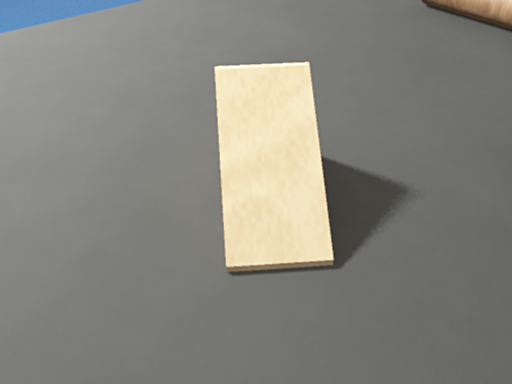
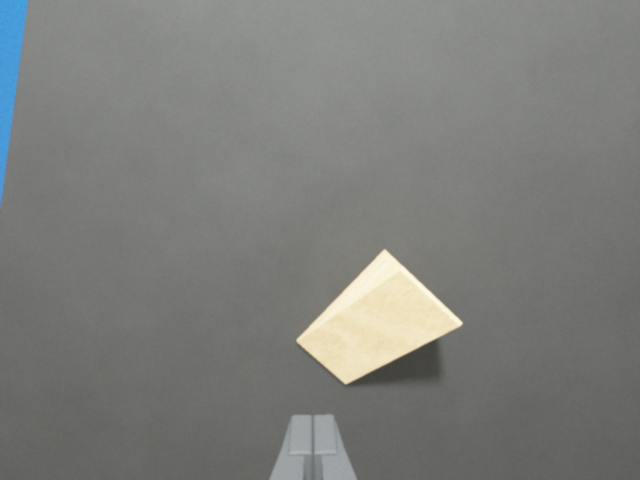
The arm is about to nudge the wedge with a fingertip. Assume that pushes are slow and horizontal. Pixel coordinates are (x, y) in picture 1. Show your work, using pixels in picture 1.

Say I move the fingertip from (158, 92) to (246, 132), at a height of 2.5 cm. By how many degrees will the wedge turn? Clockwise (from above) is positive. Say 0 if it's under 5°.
Center of mass: (267, 158)
The line of the push goes through the center of mass.
The fingertip meets that side 44° from head-on, so it slides along it, and the force ends up left of the center of mass.
That turns it clockwise.
Answer: 8
